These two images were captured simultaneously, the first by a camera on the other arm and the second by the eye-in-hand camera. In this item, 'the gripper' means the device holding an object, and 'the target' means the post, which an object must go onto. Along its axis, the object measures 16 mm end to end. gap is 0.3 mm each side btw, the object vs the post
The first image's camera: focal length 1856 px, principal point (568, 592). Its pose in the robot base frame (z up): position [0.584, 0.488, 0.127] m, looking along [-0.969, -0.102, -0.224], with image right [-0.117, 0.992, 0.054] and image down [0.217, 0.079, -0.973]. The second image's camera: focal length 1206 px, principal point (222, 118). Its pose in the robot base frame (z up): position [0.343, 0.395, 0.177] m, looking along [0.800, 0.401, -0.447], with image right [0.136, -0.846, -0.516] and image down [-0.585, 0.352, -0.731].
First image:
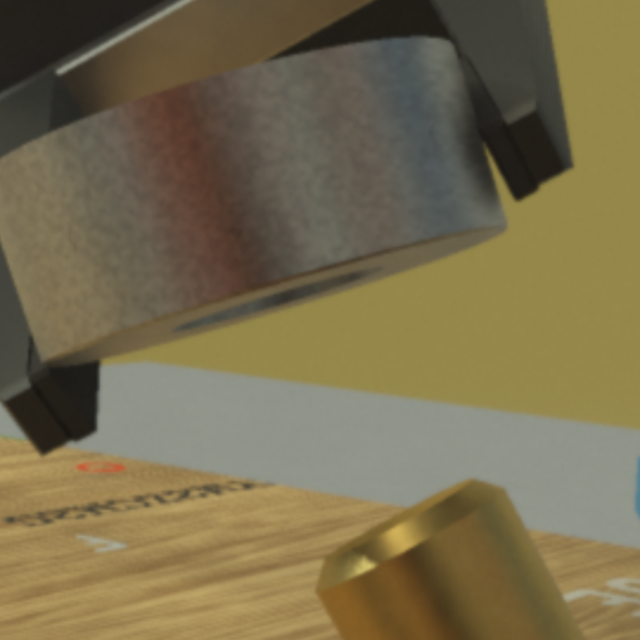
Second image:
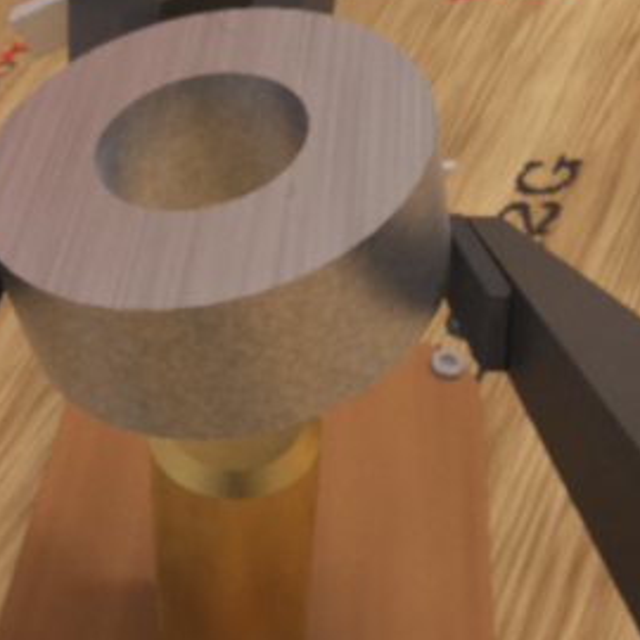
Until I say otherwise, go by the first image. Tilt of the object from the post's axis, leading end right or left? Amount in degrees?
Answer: Left, 11°
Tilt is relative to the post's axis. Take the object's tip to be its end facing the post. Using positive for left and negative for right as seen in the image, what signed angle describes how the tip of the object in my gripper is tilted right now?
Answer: 11°
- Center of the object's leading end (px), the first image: (279, 299)
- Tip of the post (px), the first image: (398, 518)
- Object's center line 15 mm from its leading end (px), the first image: (224, 127)
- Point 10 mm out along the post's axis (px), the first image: (342, 417)
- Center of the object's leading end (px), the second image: (234, 265)
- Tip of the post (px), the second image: (234, 413)
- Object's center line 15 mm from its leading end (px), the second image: (202, 144)
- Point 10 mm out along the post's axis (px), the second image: (235, 347)
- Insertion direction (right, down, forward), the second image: [0.00, 0.81, 0.59]
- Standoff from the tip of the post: 21 mm
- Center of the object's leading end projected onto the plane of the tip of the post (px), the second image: (233, 413)
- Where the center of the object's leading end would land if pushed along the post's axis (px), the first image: (400, 517)
